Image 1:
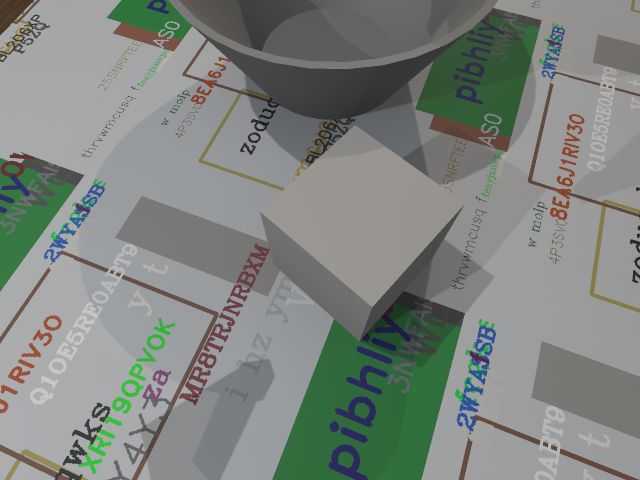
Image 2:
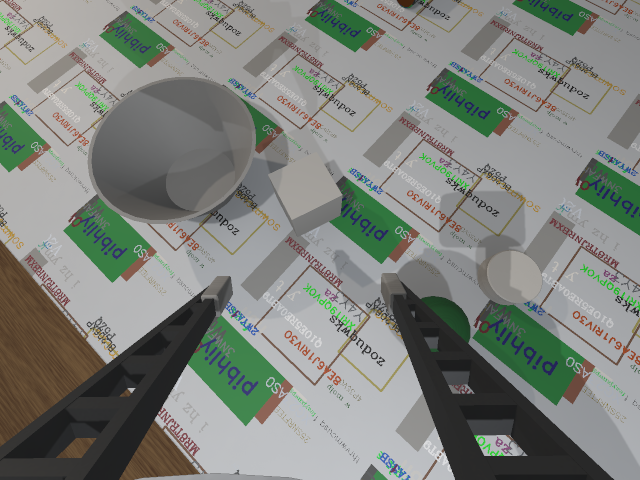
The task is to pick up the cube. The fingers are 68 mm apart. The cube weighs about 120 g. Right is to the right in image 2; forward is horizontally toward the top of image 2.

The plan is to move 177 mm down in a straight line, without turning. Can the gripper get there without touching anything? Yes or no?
No
